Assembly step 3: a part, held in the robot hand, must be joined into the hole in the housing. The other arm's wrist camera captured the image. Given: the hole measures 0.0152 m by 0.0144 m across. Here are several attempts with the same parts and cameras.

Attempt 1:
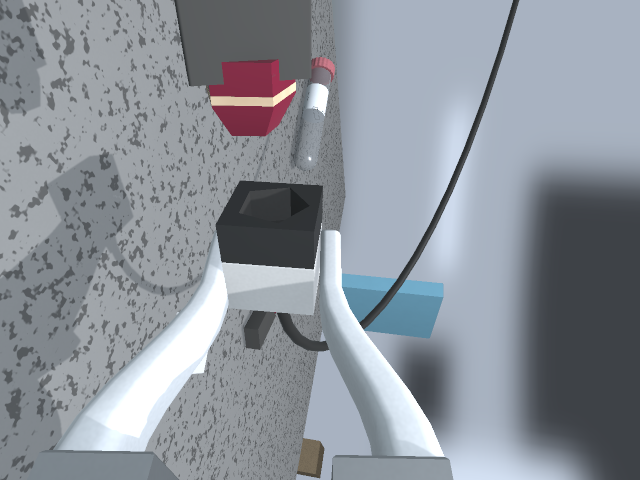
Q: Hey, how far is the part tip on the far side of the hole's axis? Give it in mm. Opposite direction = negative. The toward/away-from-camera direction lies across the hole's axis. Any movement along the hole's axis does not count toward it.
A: -9
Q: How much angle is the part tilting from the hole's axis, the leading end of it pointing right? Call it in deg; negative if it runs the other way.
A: 0
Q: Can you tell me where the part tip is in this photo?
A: [251, 127]
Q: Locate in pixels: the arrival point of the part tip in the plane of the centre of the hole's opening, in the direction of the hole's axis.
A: [260, 226]
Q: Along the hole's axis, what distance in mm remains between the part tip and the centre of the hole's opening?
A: 20 mm

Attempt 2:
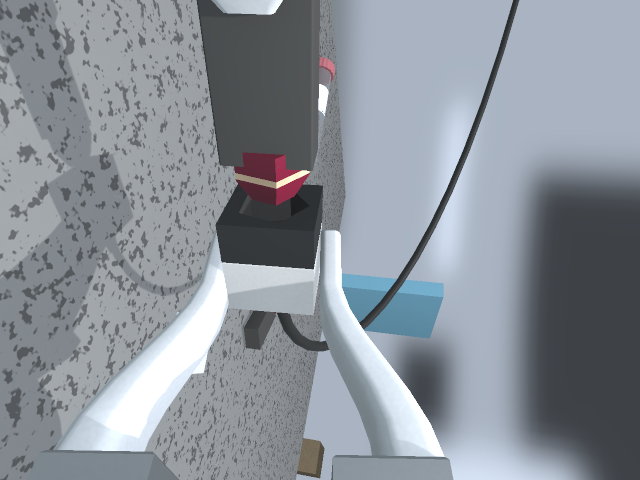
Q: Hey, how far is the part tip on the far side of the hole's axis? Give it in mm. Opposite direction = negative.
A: 0
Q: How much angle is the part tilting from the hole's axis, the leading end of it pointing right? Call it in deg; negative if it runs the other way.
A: 0
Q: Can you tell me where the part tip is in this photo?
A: [273, 194]
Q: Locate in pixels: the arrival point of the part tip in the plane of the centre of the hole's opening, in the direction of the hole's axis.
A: [273, 203]
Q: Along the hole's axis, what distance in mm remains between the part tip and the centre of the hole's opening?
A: 2 mm
